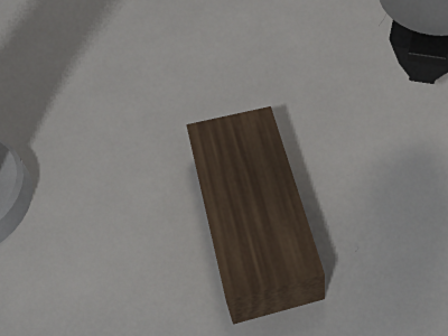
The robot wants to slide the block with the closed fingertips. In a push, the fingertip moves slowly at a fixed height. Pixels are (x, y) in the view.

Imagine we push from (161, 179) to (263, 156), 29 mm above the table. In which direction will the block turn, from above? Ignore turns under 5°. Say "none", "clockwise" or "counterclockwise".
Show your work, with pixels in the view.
In the view, it goes mostly right.
The center of mass is at (253, 208). Projected to the push's height, it's at (251, 198).
The push's line passes above the center of mass.
Pushing right, above the center of mass, turns it clockwise.
Answer: clockwise
